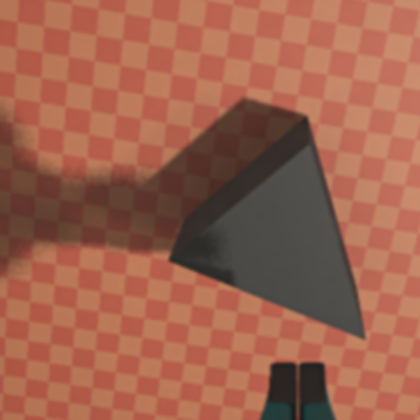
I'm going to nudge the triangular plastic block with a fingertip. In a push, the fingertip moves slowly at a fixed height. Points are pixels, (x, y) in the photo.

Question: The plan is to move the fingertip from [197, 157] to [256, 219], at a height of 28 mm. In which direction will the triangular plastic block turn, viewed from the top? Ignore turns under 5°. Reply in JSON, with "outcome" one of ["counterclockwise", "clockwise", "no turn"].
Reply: {"outcome": "no turn"}
